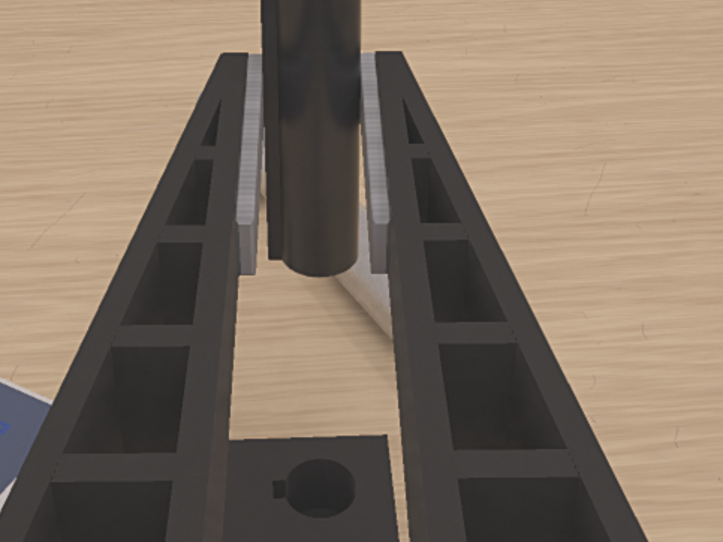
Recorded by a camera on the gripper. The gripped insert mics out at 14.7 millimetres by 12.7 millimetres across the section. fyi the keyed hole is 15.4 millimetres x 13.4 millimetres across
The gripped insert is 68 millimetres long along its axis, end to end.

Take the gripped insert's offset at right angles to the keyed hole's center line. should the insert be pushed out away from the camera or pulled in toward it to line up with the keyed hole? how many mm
pulled in toward the camera, 1.3 mm
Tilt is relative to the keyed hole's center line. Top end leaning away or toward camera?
away
